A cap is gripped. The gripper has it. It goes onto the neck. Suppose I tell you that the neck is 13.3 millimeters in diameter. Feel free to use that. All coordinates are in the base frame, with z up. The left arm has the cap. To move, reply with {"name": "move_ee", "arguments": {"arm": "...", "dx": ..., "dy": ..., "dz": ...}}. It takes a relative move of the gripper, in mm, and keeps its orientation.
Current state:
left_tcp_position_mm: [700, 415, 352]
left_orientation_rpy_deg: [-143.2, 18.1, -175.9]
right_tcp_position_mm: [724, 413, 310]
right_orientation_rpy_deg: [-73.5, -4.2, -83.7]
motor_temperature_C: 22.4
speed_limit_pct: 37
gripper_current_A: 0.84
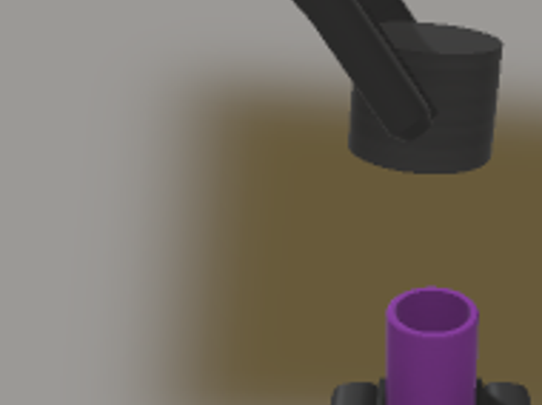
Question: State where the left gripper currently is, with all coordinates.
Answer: [700, 415, 352]
